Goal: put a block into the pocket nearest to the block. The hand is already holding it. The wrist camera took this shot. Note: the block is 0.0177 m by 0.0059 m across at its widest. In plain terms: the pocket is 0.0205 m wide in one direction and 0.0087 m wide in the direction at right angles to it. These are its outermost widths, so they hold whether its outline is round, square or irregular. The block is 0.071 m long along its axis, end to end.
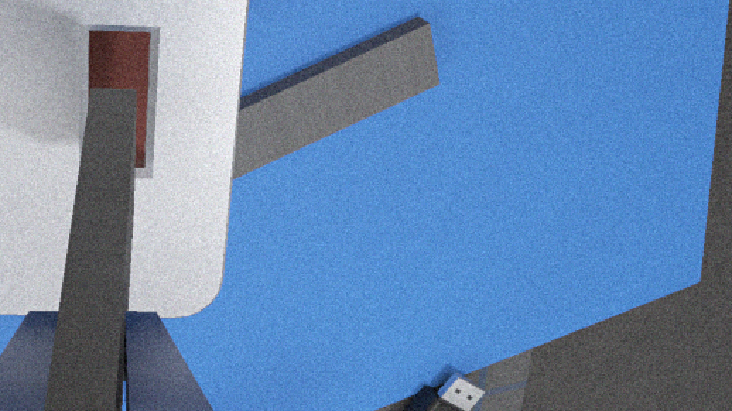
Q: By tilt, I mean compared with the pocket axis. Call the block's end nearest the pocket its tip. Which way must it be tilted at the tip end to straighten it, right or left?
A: left
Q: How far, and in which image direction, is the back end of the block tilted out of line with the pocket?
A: 3° to the left
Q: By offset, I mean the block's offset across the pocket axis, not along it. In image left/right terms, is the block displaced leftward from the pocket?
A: Yes
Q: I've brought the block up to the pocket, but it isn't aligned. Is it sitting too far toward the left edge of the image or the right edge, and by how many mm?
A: The left edge, 1 mm
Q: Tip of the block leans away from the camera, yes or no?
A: No
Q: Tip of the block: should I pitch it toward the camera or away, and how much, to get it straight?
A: Away, 4°
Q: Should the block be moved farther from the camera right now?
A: No
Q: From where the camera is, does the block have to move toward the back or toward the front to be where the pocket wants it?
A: front
